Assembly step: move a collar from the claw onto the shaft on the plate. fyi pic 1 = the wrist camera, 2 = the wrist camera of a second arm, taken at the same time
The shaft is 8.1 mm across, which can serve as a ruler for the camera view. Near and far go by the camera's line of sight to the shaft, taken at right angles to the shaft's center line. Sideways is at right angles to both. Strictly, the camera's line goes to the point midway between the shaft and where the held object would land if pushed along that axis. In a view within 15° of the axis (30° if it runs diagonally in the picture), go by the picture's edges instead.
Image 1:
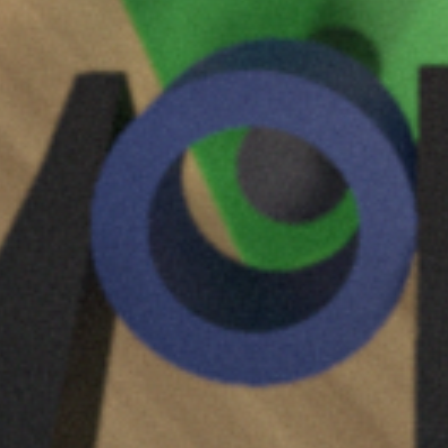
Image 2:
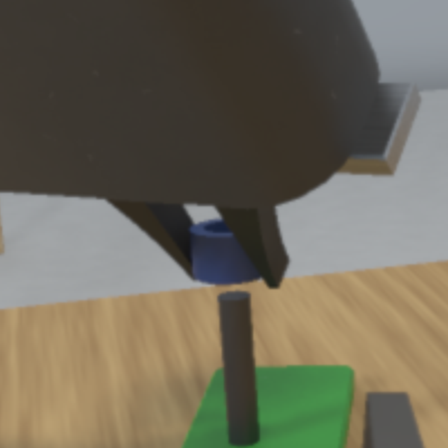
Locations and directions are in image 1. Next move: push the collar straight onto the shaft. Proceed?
Yes. It's lined up and straight, so guide it straight on.
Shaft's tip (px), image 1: (294, 167)
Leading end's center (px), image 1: (278, 178)
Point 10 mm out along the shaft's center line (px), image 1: (277, 206)
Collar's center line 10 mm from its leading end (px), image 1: (258, 220)
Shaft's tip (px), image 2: (233, 295)
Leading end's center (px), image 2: (231, 274)
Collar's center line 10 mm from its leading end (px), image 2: (229, 234)
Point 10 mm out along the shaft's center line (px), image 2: (231, 255)
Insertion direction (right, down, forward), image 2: [0.07, 0.96, 0.28]
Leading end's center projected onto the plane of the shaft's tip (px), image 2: (233, 294)
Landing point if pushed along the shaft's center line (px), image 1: (286, 159)
